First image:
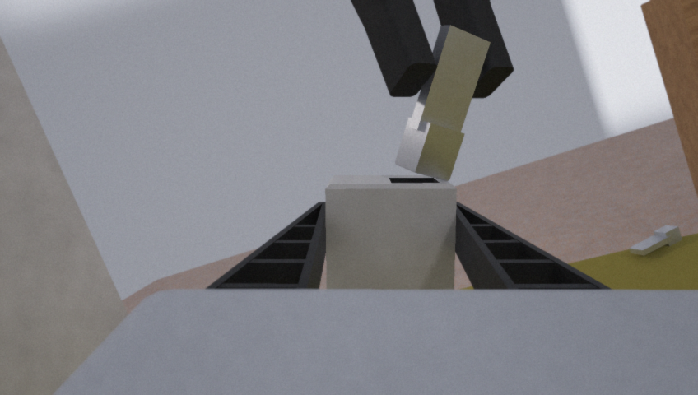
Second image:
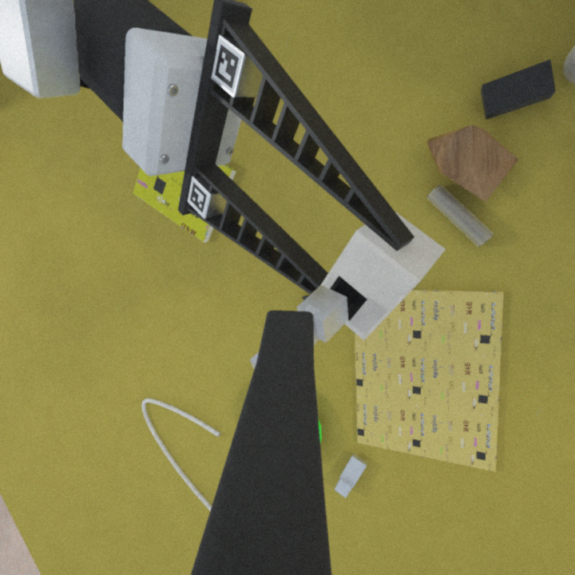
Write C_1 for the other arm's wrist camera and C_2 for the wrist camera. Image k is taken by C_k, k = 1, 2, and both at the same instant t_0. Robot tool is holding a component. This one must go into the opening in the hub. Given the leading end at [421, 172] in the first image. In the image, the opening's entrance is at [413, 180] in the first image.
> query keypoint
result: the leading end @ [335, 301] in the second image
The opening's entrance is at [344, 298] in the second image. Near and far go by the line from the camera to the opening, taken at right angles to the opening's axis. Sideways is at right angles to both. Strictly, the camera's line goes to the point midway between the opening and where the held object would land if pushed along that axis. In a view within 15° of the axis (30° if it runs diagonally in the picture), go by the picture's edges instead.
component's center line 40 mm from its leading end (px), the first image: [462, 45]
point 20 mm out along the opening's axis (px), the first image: [414, 116]
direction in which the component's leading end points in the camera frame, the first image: [-0.29, 0.95, 0.15]
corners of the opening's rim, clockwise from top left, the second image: [338, 275], [367, 299], [349, 320], [323, 298]
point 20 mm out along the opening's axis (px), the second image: [318, 322]
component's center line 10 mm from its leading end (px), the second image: [319, 316]
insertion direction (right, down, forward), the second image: [0.59, -0.42, 0.69]
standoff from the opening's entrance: 2.5 mm
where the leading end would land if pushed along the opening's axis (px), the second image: [338, 298]
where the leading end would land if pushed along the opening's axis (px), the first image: [421, 180]

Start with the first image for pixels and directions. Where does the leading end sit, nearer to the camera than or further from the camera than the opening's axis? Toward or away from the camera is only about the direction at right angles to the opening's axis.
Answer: nearer

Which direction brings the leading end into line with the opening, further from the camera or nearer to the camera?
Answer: further

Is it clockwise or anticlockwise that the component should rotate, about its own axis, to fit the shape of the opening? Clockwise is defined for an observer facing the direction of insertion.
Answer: clockwise

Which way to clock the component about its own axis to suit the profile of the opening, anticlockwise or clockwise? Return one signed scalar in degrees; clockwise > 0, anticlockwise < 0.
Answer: 25.8

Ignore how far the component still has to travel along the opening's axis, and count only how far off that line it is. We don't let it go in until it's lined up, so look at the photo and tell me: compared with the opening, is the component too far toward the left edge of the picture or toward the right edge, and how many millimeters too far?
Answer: Toward the right edge, 2.4 mm

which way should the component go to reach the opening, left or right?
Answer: left

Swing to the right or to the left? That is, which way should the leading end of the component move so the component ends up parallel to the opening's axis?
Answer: right

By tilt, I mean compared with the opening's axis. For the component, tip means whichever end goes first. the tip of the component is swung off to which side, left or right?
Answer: left

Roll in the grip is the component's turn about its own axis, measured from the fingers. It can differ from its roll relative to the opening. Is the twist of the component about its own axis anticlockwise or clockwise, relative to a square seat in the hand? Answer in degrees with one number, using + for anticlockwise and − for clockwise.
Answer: -1.1

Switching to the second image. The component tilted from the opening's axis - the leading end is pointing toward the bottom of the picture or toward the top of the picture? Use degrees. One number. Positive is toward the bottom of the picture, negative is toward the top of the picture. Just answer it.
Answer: -1.9
